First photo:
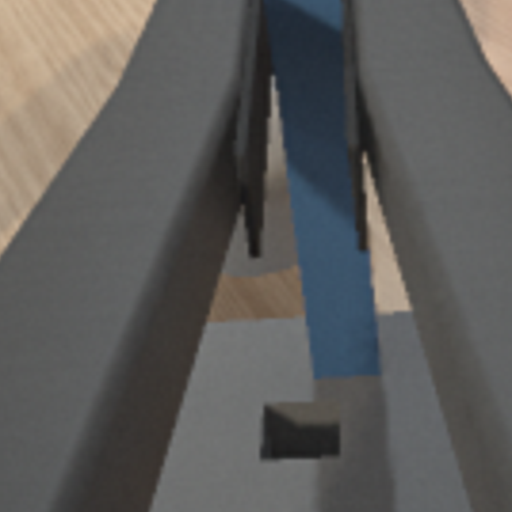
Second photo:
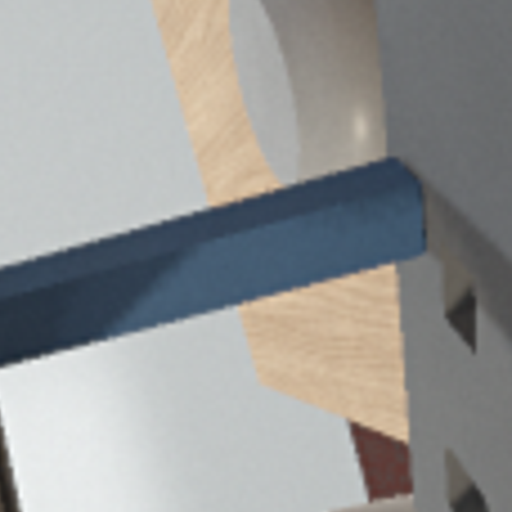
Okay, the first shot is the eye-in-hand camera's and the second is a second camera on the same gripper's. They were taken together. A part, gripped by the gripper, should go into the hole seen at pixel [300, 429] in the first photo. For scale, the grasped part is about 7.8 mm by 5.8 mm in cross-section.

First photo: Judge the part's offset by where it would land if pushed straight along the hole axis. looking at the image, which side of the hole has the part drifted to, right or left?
right

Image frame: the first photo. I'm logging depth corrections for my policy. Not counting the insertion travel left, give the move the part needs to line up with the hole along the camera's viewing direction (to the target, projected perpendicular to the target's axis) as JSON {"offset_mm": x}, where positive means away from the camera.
{"offset_mm": -7.8}

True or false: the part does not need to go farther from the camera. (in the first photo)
True
